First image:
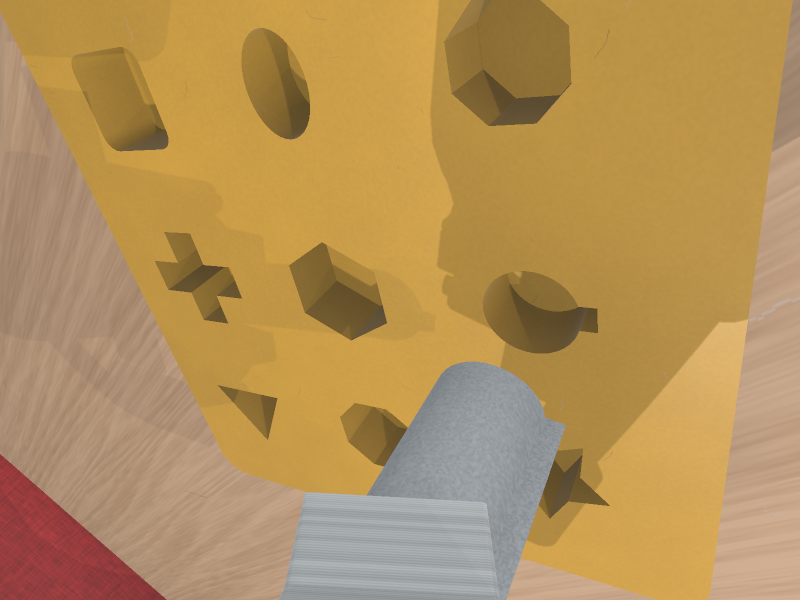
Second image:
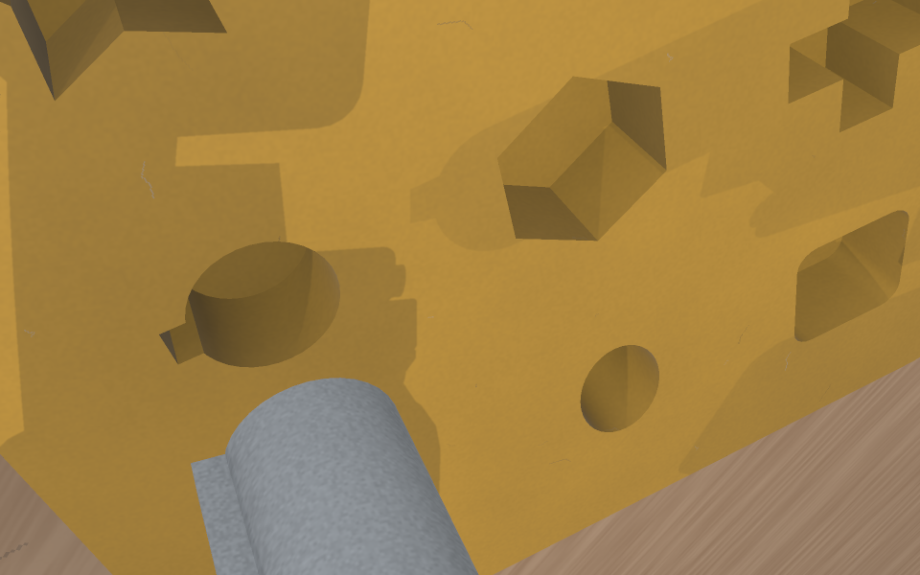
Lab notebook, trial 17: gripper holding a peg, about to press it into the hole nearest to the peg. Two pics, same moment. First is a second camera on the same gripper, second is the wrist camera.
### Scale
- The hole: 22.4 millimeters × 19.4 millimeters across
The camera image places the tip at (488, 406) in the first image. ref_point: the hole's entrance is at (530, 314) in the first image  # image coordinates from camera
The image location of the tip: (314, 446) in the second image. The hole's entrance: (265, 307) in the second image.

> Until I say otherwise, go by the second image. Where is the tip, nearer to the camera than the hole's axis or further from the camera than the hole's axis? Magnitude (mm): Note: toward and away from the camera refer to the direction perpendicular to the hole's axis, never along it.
nearer, 0.9 mm

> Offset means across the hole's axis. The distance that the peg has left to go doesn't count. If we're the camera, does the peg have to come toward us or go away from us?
away from us

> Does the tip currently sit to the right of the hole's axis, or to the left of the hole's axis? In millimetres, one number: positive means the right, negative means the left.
-0.4

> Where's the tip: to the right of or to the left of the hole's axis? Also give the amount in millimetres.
left, 0.4 mm

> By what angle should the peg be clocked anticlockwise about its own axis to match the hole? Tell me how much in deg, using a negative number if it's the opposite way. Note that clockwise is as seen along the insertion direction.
15

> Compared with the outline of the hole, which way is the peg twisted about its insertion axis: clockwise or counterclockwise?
It's twisted clockwise.

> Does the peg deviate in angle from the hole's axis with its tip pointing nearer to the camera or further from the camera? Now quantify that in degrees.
0°
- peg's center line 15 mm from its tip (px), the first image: (454, 475)
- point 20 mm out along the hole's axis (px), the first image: (496, 380)
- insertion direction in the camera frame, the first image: [0.44, -0.55, 0.71]
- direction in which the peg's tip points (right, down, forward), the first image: [0.44, -0.55, 0.71]
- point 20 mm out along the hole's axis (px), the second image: (306, 415)
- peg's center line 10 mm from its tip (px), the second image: (342, 519)
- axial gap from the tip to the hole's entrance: 25.5 mm
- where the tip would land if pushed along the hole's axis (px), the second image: (259, 302)
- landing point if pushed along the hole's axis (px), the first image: (532, 318)
